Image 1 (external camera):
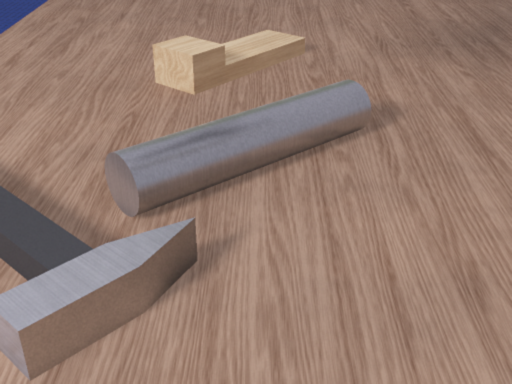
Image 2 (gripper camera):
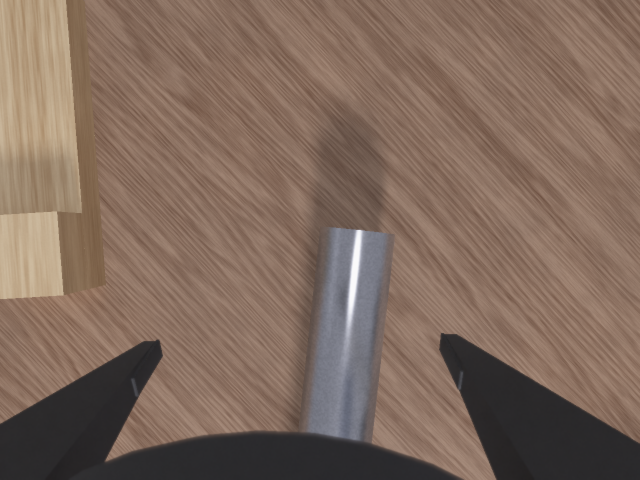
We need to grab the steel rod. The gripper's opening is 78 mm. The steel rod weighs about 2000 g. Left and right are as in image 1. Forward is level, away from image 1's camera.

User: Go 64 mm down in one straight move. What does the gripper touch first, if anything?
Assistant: Nothing
